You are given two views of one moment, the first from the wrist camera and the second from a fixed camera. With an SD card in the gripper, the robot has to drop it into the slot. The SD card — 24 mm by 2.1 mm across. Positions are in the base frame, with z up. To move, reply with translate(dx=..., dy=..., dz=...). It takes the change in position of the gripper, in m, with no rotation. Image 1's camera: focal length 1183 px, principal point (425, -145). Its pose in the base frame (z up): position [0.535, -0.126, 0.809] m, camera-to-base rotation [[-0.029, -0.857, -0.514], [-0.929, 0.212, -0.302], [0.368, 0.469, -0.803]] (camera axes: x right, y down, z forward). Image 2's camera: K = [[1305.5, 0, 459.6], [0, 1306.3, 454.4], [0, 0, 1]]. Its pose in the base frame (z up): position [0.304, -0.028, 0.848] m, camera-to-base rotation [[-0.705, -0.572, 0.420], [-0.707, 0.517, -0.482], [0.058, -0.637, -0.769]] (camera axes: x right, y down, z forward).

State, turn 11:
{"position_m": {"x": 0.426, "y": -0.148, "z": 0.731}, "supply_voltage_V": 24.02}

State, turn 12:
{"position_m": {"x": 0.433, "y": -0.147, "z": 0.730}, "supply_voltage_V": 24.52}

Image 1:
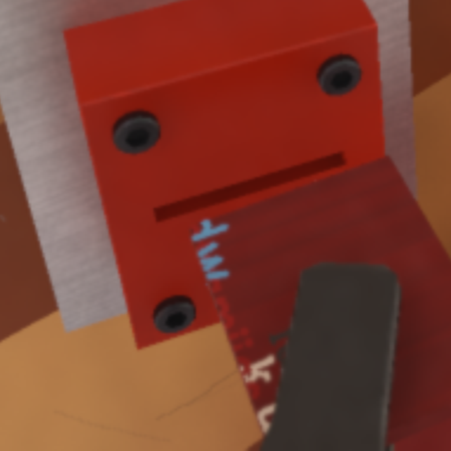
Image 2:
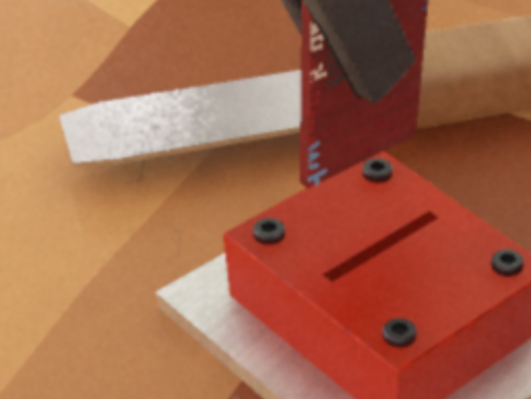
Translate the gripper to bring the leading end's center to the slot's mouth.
translate(dx=-0.009, dy=0.003, dz=-0.011)
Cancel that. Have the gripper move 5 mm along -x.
translate(dx=-0.005, dy=0.000, dz=0.000)
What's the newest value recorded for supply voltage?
24.52 V
